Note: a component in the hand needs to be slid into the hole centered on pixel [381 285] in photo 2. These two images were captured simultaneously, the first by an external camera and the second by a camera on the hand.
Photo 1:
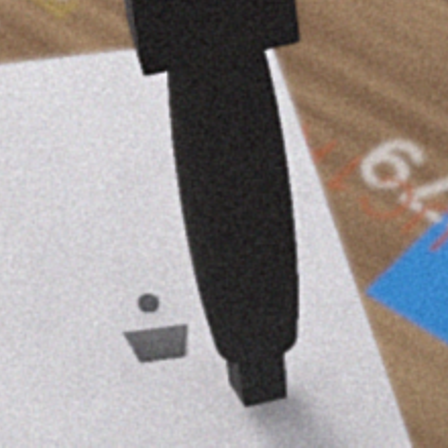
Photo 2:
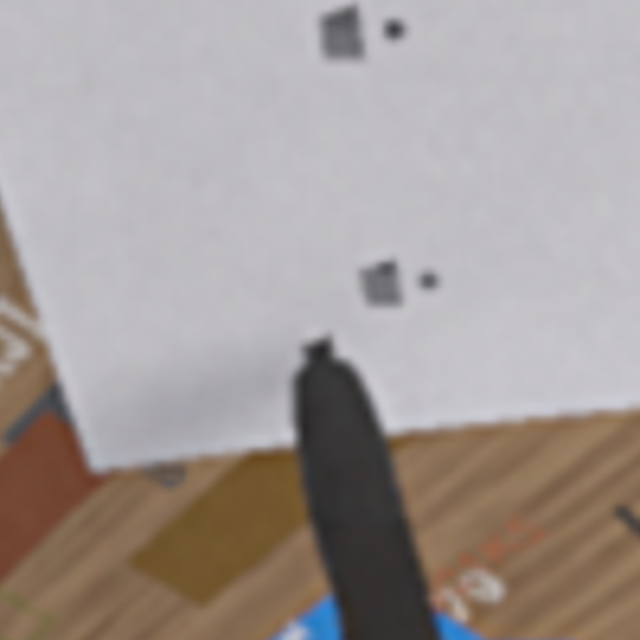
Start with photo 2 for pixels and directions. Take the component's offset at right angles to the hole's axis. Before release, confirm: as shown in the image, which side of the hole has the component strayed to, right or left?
Left

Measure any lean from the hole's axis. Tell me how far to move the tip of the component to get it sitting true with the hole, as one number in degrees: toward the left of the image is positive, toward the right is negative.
-6.3°

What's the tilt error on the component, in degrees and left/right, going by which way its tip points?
6.3° left

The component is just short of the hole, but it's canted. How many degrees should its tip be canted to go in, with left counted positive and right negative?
-6.3°

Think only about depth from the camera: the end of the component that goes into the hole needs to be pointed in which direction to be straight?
Toward the camera

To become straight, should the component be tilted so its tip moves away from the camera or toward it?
It should be tilted so its tip moves toward the camera.

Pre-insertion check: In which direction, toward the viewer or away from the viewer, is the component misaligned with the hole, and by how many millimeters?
Away from the viewer, 8 mm
